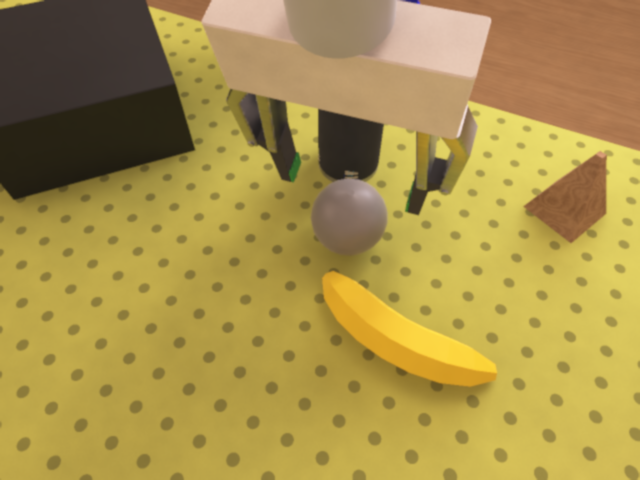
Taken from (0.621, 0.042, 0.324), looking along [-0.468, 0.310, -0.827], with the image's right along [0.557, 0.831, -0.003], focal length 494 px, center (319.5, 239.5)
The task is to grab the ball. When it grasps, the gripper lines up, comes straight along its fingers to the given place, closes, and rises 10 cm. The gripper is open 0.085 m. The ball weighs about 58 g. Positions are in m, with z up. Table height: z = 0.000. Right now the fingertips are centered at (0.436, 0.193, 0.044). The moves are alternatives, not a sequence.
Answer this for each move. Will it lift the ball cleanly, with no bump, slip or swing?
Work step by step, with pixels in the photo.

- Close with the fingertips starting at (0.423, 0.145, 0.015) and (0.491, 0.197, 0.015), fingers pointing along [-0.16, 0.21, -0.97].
Open fingertips: (290, 226) and (398, 256)
Their height above the table: 0.015 m
Way in: clear.
The fingers overlap it by 0.036 m from their tips.
Width at the pads: 0.054 m
Once gripped, the pads press on it about 15° from head-on.
Weight: about 58 g
Center of mass: (349, 217)
The pads can hold that.
Answer: Yes.

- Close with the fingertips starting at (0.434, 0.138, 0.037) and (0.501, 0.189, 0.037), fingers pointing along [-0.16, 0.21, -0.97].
Open fingertips: (287, 223) and (402, 255)
Their height above the table: 0.037 m
Way in: clear.
The fingers overlap it by 0.009 m from their tips.
They meet a corner or a slope.
That's too steep for friction to hold.
Answer: No.
